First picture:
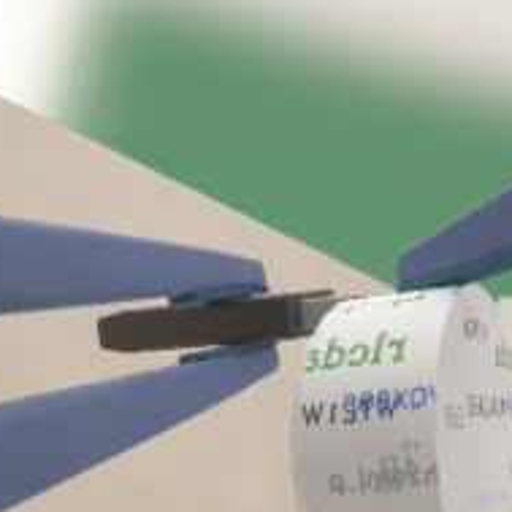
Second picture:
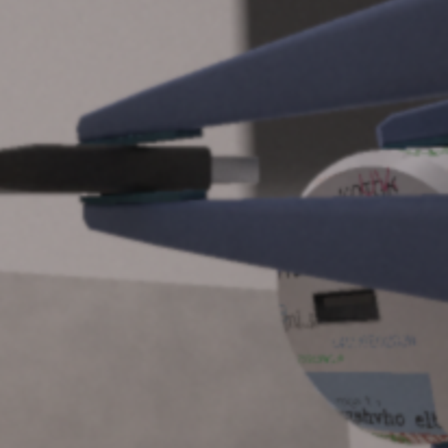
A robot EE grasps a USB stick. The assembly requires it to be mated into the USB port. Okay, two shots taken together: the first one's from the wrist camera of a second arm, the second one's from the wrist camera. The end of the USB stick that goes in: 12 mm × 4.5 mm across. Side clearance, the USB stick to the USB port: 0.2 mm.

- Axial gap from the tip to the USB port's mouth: 2 mm
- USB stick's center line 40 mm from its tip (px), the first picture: (166, 326)
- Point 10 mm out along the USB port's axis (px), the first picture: (301, 469)
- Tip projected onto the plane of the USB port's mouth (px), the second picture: (243, 170)
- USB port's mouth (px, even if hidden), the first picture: (365, 465)
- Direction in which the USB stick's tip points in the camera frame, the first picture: [0.89, -0.01, -0.46]
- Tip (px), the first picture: (386, 306)
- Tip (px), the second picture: (235, 171)
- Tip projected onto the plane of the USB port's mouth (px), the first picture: (396, 304)
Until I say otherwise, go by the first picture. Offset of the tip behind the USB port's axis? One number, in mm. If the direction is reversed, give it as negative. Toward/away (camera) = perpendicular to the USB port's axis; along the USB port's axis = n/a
19
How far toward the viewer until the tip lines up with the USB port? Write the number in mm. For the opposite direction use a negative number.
19
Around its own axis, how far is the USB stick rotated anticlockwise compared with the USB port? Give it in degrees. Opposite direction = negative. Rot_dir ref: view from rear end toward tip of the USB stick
-8.8
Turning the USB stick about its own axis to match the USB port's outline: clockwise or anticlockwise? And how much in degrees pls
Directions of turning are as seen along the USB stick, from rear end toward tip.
Anticlockwise, 8.8°
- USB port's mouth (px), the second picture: (344, 306)
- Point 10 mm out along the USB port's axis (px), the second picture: (293, 312)
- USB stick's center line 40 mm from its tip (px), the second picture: (29, 170)
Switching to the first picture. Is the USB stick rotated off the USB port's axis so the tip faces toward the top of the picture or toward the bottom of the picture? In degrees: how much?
Down, 2.3°
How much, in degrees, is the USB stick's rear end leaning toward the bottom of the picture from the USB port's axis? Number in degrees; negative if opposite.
-2.3
